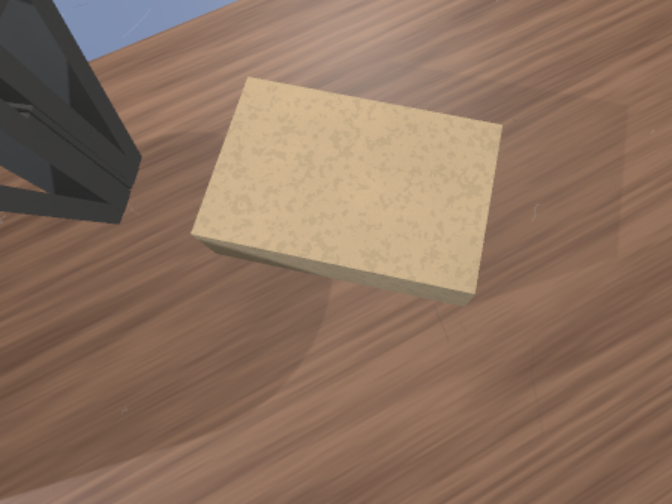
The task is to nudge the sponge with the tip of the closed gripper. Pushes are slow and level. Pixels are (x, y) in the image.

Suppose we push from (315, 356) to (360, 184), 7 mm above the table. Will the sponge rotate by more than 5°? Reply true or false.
false
